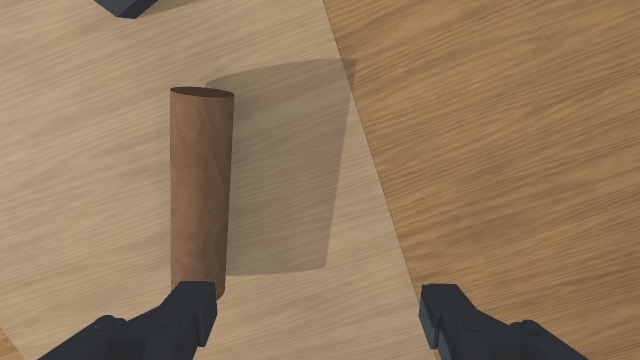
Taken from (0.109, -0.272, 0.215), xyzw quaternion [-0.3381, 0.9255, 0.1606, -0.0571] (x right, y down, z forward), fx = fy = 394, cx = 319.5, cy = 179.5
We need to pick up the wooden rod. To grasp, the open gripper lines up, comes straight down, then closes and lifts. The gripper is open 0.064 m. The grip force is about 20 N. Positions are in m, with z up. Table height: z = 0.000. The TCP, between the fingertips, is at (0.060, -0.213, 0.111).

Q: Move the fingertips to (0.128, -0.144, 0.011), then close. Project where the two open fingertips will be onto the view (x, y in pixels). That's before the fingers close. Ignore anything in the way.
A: (89, 200) and (204, 201)

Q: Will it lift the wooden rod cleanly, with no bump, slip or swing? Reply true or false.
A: false
